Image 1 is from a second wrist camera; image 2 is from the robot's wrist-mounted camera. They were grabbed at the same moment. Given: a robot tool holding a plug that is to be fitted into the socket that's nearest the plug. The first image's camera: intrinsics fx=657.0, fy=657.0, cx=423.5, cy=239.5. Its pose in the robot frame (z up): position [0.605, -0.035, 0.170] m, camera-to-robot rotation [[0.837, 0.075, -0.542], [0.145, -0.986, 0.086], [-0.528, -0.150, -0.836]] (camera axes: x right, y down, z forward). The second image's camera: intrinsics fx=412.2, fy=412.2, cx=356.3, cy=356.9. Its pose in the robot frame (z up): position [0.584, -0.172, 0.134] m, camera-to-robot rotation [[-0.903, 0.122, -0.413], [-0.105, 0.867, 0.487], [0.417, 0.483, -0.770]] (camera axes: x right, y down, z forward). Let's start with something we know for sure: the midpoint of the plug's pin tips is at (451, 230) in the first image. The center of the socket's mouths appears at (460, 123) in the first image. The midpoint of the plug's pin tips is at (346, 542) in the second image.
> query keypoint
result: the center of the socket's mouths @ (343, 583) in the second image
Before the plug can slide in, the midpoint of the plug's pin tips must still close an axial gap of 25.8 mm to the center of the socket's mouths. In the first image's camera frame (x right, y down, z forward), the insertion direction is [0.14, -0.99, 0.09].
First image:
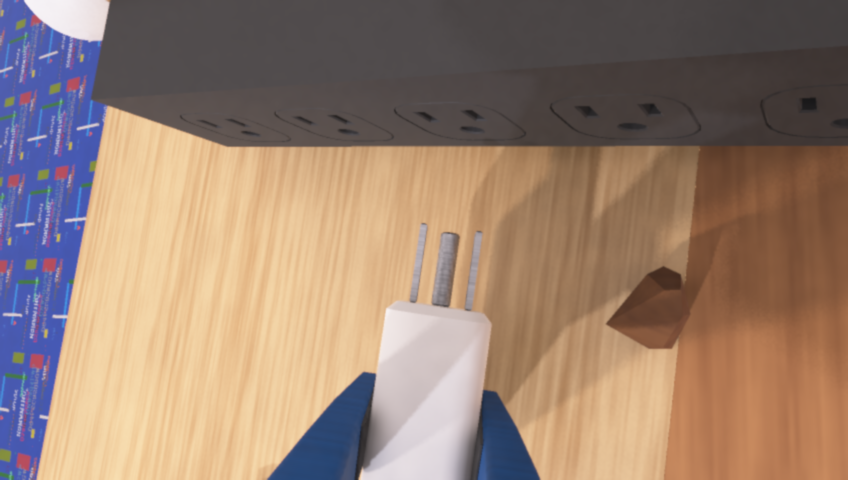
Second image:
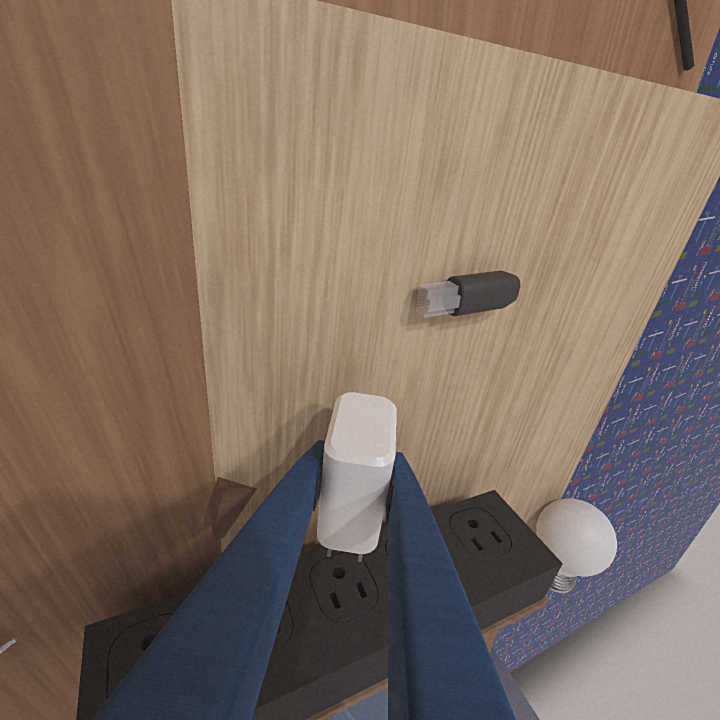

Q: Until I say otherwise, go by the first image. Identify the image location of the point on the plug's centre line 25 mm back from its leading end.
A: (436, 334)
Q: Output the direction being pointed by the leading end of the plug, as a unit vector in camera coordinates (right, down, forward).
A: [0.14, -0.99, 0.09]
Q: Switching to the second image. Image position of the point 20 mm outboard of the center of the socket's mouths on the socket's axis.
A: (347, 555)
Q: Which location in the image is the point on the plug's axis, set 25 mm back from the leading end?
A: (352, 501)
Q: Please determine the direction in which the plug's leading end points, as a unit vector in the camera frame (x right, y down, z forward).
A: [-0.10, 0.87, 0.49]
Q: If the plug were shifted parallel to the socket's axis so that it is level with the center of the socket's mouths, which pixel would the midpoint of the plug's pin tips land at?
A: (341, 579)
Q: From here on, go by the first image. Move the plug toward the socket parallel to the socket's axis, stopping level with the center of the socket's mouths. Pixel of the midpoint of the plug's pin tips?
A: (466, 126)
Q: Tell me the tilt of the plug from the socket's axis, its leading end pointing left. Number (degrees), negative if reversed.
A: 0.0
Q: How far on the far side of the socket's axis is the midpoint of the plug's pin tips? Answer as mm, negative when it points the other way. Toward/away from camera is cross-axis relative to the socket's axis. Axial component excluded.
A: 2
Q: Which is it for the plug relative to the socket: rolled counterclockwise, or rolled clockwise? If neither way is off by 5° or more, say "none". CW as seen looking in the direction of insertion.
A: clockwise
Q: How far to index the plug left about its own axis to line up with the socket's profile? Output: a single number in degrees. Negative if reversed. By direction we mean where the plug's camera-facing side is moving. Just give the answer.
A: 30.7
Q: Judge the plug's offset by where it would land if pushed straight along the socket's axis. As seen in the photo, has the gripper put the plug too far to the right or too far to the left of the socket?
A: It has put it too far to the right.
